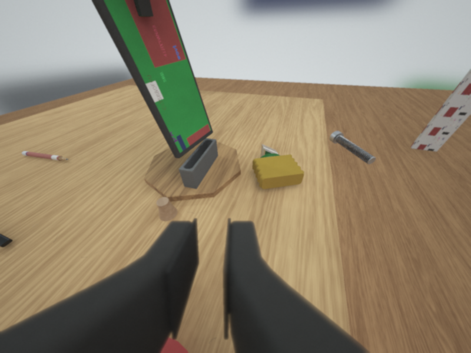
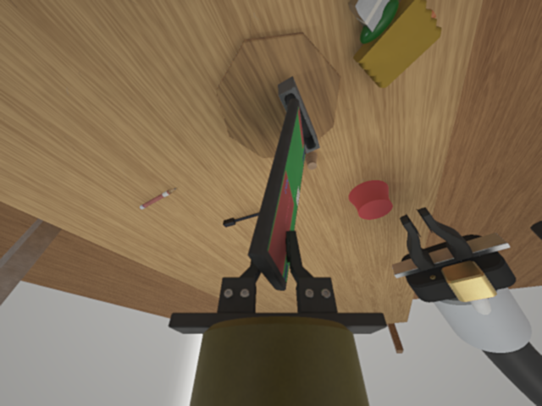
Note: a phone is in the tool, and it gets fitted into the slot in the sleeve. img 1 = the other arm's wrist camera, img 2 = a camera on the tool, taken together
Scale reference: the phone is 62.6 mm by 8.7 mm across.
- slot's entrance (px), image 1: (199, 152)
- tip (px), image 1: (195, 144)
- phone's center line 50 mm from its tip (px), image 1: (177, 99)
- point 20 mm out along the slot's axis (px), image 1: (196, 137)
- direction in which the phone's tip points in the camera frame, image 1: [0.23, 0.77, 0.59]
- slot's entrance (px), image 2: (301, 124)
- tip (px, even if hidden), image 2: (298, 130)
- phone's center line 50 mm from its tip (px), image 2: (291, 167)
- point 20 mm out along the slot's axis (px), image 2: (303, 135)
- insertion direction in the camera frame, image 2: [0.00, -0.76, 0.65]
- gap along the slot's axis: 9.8 mm
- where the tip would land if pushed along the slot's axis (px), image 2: (297, 125)
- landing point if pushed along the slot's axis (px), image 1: (197, 151)

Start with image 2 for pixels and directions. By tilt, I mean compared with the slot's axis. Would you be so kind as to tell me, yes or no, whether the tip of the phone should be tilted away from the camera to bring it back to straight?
Yes

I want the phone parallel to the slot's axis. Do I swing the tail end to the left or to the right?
right

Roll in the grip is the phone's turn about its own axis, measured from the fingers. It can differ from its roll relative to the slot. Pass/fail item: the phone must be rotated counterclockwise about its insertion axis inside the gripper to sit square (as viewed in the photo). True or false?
False

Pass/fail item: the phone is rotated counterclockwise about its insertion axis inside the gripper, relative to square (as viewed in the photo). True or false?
True

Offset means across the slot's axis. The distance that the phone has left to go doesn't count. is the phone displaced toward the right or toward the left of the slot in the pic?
toward the left

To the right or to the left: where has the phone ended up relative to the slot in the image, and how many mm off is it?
To the left, 3.9 mm

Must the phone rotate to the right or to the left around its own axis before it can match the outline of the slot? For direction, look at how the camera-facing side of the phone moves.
left

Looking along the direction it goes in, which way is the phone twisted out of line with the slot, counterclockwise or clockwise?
It's twisted 15° clockwise out of line.
